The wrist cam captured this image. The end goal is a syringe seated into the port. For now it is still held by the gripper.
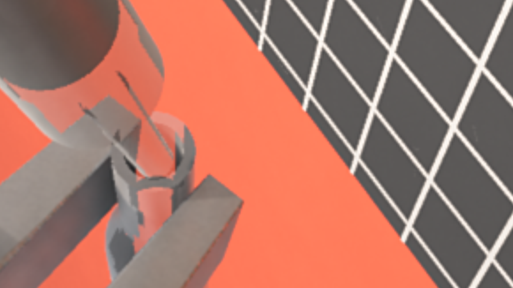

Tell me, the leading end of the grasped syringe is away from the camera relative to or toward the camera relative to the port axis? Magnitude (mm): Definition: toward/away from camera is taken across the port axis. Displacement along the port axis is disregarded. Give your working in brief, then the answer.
Tip at [155, 161], port at [153, 150]
Gap along the axis ≈ 4.4 mm
Pushed straight in, it lands at [156, 173]
Its miss has a component of 22.7 px toward the camera
Scale that way ≈ 7.53 px/mm
Offset = 22.7 / 7.53 = 3.0 mm
=> Toward, 3.0 mm

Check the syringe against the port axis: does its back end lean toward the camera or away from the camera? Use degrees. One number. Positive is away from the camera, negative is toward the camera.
1

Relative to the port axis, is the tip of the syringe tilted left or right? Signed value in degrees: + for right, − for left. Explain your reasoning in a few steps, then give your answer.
Tip at [155, 161]
30 mm back along its center line: [76, 58]
If it were straight, that would be at [149, 54]
The difference has a component of 73.8 px left
At about 10.22 px/mm, that's 73.8 / 10.22 = 7.2 mm
Its back end leans asin(7.2 / 30) = 14° that way, so its tip points right
=> 14
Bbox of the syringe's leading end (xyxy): [137, 143, 173, 178]
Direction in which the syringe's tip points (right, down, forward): [0.25, 0.38, 0.89]
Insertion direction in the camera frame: [0.01, 0.39, 0.92]
